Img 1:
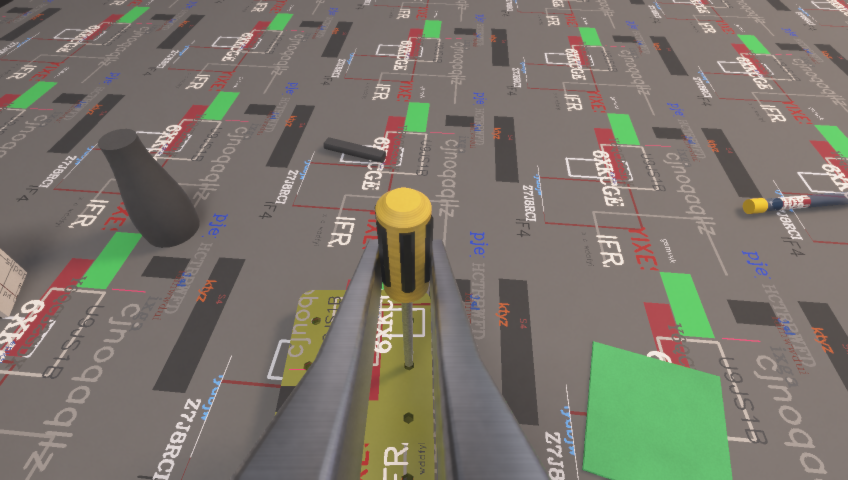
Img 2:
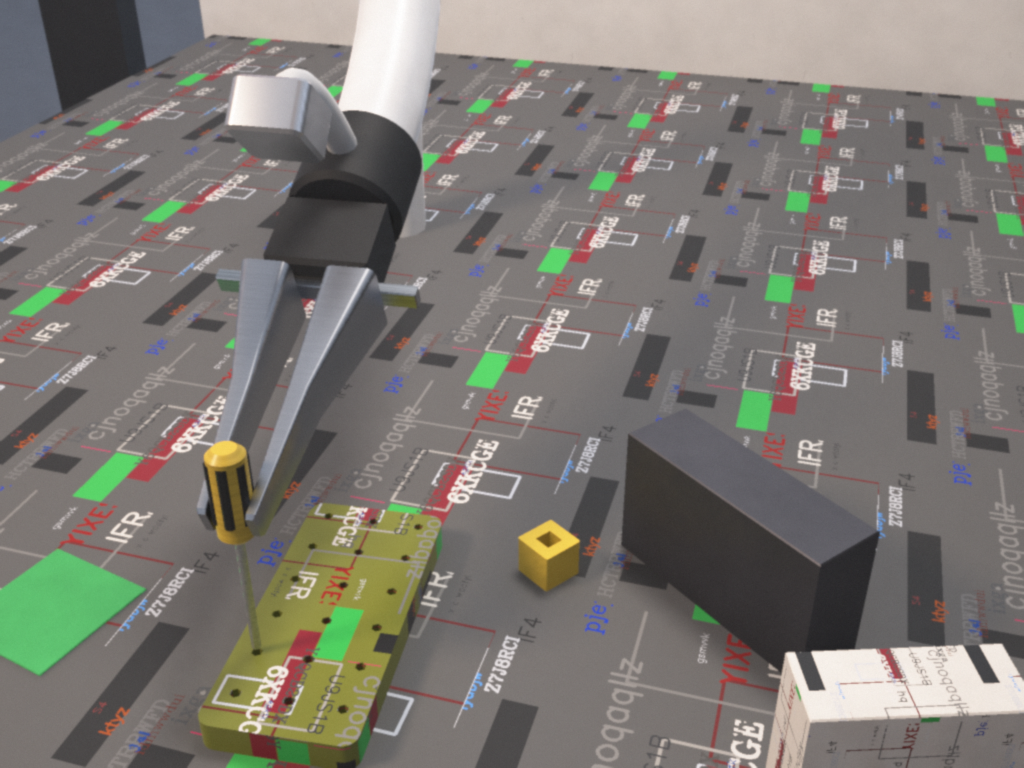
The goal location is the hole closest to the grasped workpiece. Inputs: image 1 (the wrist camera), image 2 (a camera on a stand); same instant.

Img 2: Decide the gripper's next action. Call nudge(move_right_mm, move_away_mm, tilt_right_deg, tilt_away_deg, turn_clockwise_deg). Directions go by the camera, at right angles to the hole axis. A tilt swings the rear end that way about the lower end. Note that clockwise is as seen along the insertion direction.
nudge(-0.1, -0.2, 0, 0, 0)
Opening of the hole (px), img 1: [408, 365]
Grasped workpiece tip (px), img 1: [408, 363]
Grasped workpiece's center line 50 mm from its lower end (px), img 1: [406, 302]
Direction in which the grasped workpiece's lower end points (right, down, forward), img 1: [-0.01, 0.65, 0.76]
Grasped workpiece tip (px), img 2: [256, 646]
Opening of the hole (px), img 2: [257, 651]
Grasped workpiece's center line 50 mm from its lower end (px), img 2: [241, 554]
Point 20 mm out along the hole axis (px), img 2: [251, 616]
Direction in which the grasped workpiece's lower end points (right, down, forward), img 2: [0.00, 0.85, 0.52]
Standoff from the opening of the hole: 3 mm
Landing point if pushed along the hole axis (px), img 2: [257, 651]
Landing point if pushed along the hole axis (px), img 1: [409, 365]
